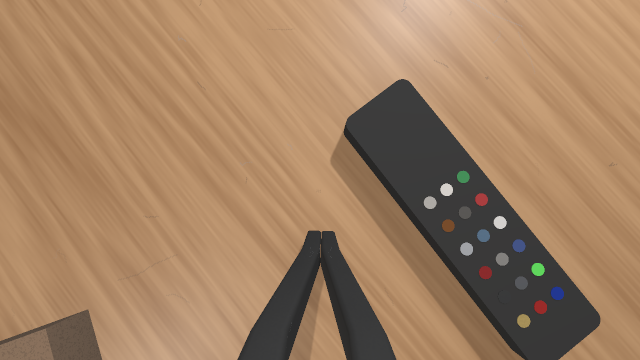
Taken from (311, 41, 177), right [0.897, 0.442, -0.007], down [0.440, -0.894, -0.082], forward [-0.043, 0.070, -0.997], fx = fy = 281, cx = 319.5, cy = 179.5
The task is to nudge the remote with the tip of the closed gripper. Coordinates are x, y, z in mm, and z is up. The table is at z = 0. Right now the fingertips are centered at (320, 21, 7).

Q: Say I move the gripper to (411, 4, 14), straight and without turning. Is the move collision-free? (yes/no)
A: yes
